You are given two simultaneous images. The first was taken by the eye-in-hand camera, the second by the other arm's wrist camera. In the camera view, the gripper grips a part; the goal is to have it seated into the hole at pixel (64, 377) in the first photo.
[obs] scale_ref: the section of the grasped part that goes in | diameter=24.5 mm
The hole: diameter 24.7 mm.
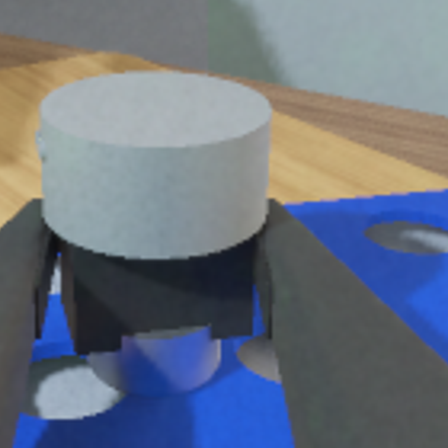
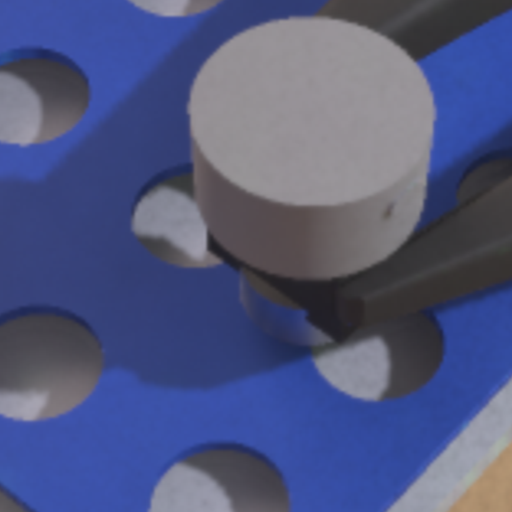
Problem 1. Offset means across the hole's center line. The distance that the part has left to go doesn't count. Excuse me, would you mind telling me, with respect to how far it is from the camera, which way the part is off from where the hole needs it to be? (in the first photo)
Too far from the camera
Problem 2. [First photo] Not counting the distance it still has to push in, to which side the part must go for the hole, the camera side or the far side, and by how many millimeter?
To the camera side, 3.5 mm.
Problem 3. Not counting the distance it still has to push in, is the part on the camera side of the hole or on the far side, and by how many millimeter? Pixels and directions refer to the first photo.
On the far side, 3.5 mm.
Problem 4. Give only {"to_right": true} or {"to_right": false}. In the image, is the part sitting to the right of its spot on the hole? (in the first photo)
{"to_right": true}
